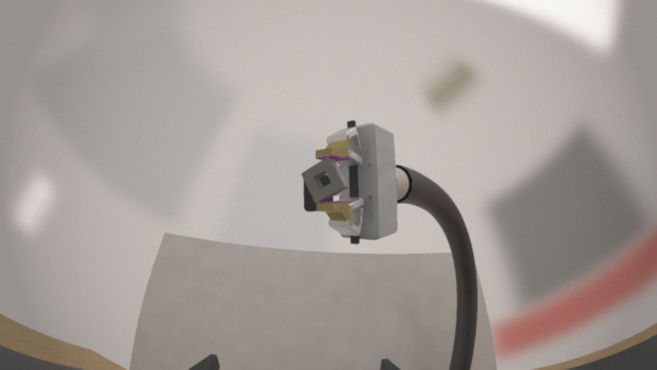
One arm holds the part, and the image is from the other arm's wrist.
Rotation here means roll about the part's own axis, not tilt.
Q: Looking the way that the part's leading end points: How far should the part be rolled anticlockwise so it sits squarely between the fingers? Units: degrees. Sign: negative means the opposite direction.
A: +26.9

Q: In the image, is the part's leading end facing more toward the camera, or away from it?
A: Toward

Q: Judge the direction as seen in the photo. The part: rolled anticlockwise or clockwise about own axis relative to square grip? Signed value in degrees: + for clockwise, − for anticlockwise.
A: -26.9
